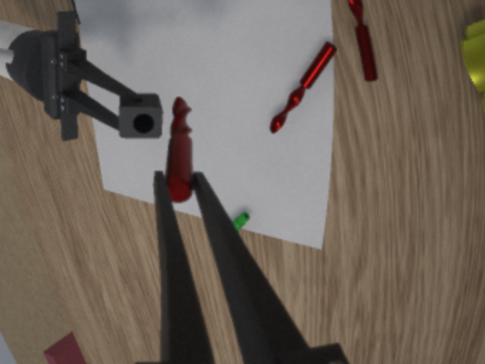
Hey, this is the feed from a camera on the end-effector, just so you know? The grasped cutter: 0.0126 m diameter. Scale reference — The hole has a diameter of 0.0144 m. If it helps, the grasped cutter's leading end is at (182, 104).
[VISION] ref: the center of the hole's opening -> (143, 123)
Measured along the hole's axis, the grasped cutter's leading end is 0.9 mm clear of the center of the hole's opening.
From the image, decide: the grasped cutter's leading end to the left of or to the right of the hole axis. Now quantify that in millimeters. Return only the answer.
Right, 27.9 mm

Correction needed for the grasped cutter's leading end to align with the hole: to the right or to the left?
Left

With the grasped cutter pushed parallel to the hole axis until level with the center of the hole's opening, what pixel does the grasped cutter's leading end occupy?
(182, 103)

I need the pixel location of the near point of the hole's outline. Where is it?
(140, 113)

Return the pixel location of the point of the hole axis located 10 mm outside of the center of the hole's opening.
(144, 129)

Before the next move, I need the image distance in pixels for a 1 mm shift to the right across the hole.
1.5

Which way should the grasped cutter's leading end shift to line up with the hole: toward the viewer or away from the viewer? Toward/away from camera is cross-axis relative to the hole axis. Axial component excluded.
Away

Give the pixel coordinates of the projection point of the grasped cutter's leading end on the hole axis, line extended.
(143, 124)

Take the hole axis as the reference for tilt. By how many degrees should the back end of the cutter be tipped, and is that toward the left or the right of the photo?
9°, toward the right.

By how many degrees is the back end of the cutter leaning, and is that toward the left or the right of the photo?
9°, toward the left.

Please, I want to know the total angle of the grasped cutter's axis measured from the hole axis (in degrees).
9°
